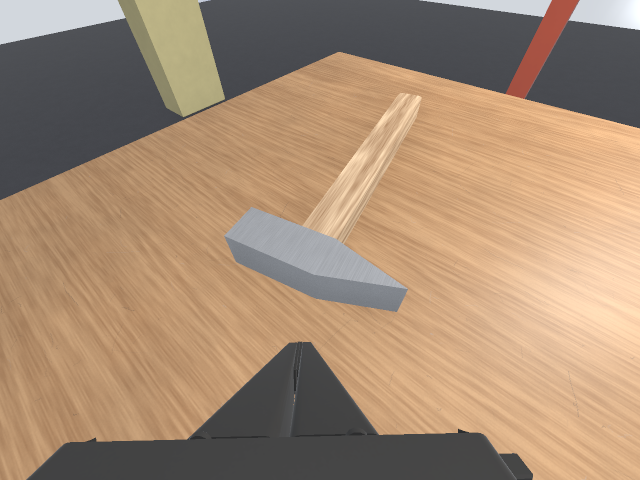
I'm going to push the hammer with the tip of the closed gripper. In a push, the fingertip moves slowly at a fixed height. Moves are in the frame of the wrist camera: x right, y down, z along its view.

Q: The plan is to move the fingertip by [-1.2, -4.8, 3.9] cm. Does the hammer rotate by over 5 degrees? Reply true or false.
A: true

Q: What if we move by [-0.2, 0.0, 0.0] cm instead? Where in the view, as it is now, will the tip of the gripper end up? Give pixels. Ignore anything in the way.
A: [295, 352]
